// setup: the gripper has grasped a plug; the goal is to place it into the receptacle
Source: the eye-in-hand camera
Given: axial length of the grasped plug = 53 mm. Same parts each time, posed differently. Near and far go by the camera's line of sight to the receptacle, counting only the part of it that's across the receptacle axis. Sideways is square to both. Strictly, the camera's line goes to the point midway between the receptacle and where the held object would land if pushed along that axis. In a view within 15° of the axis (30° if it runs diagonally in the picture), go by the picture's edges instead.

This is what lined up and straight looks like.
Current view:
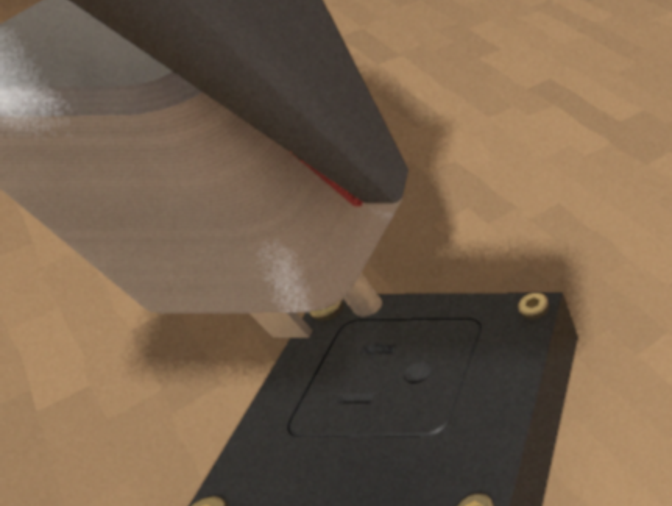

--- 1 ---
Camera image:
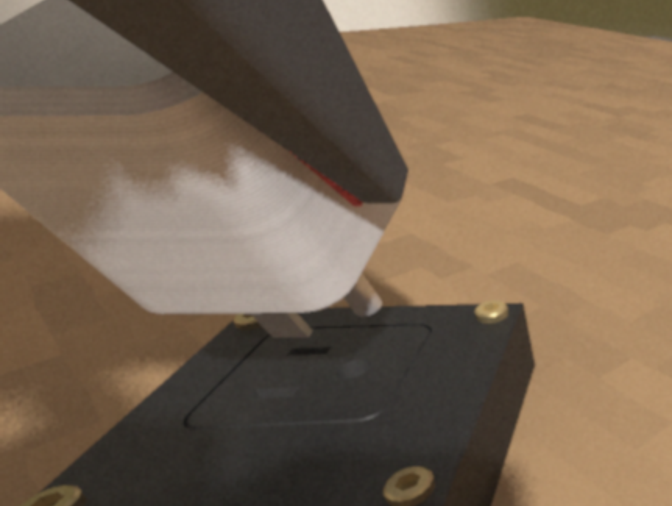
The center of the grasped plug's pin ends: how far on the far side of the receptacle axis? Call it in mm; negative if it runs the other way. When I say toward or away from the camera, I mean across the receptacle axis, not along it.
+0.7
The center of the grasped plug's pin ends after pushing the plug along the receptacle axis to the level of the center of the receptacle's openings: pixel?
(356, 356)

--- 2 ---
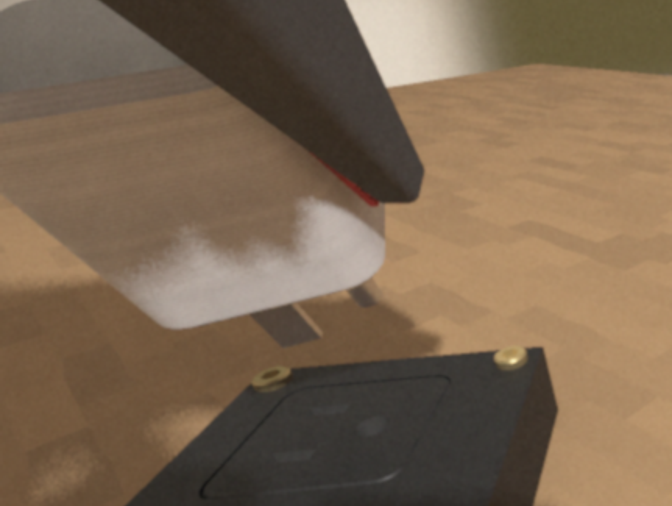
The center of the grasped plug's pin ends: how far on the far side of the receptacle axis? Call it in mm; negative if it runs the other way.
+10.0
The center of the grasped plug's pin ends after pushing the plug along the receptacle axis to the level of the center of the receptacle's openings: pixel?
(371, 388)

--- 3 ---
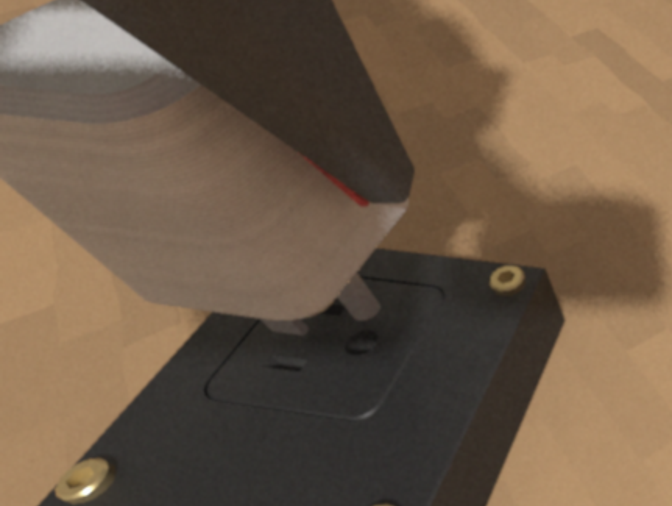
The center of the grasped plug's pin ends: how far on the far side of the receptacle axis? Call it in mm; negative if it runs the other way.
+2.9
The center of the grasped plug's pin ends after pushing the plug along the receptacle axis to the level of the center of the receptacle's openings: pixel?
(346, 316)

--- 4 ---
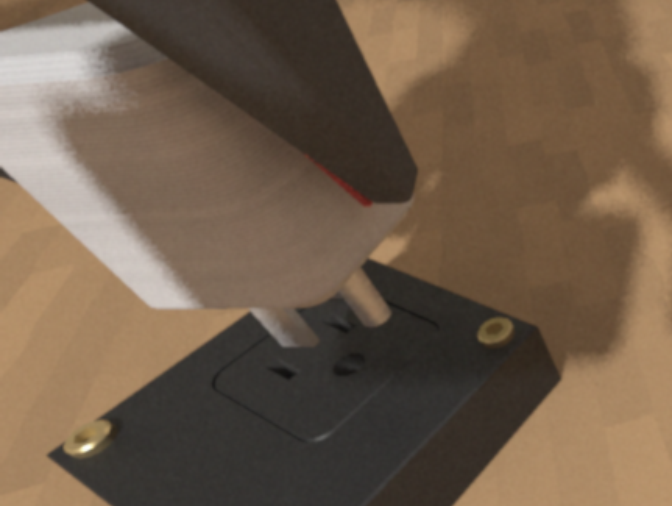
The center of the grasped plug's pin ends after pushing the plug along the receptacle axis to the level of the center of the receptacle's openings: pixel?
(375, 352)

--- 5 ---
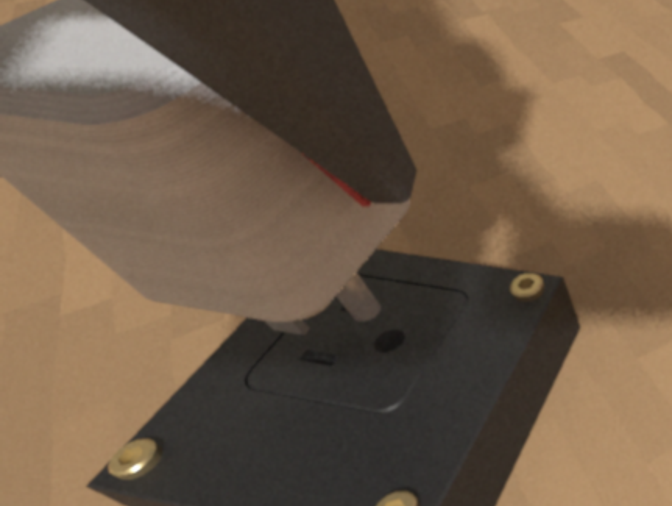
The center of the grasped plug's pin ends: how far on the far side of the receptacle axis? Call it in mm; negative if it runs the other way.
0.0
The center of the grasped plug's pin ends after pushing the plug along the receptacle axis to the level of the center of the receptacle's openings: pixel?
(362, 336)

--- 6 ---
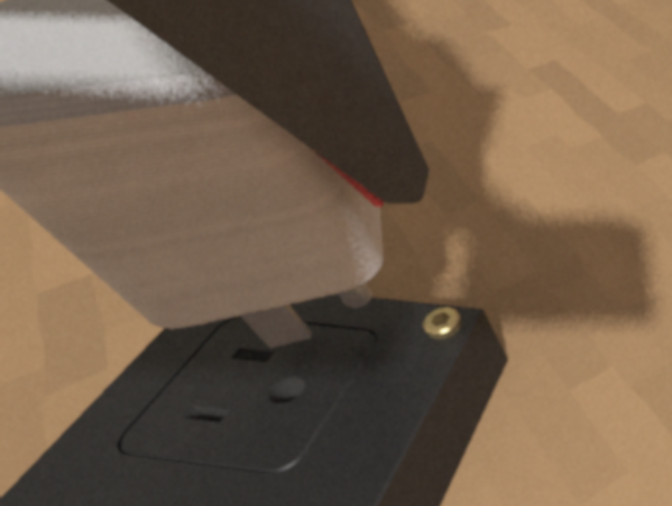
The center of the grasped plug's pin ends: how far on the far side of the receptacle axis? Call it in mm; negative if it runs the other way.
+0.8
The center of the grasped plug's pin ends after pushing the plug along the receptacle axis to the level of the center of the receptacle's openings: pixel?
(341, 328)

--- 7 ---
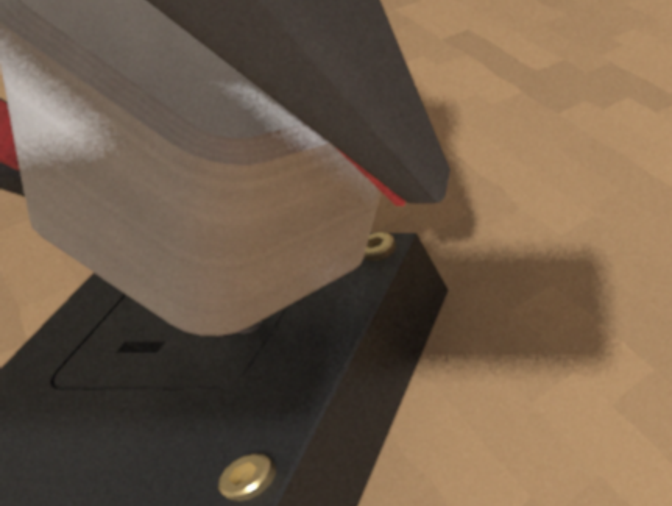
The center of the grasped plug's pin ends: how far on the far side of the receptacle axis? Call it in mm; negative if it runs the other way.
-5.4
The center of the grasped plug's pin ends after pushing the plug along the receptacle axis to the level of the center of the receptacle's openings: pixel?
(228, 318)
